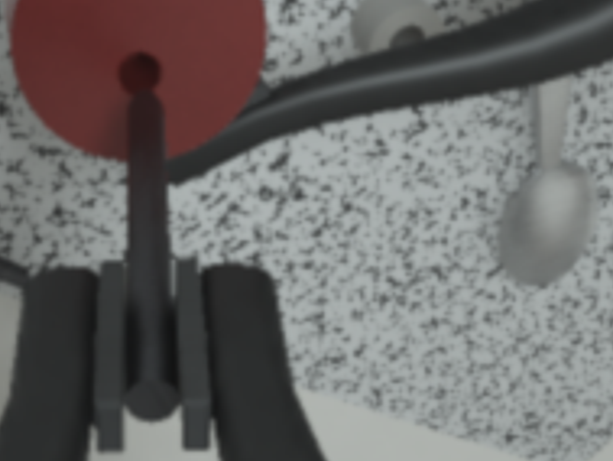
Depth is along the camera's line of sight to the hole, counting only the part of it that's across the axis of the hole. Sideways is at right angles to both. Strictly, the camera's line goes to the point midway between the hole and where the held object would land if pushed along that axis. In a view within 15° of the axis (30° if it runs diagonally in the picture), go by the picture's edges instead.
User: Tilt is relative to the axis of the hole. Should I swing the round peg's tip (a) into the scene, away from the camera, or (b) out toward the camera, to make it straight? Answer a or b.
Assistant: a

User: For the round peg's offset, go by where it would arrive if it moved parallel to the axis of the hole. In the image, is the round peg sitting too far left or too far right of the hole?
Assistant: Left

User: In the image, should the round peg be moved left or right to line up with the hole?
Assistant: Right

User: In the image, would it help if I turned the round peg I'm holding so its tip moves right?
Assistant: No

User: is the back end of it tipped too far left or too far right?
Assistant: left

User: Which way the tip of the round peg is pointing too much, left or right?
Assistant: It points too much to the right.

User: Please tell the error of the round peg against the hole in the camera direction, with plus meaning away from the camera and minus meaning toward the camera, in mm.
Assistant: +1.3 mm
